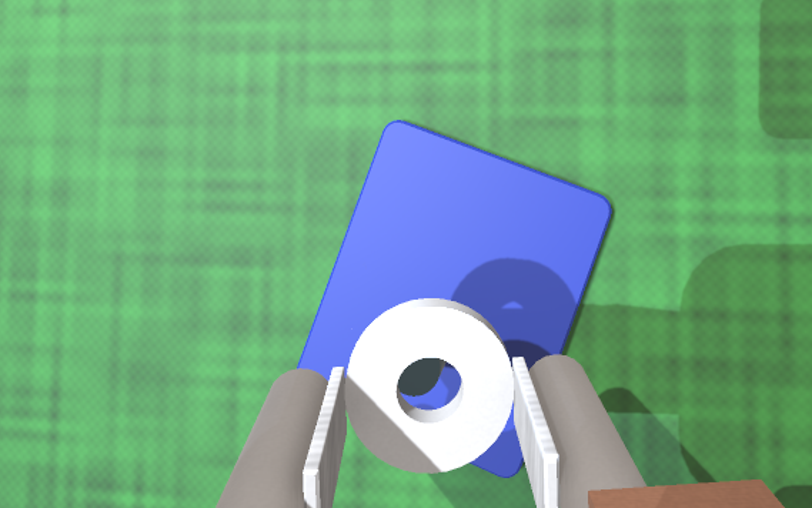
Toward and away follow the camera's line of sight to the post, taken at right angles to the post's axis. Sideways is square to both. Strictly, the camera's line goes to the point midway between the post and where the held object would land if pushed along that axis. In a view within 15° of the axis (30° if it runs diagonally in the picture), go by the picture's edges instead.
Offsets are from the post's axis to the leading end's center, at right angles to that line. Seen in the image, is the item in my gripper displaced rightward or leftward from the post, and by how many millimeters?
Rightward, 4 mm
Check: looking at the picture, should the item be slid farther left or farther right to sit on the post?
Farther left
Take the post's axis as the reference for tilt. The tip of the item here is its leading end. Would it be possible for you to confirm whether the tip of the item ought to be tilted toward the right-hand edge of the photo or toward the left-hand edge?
It ought to be tilted toward the right-hand edge.
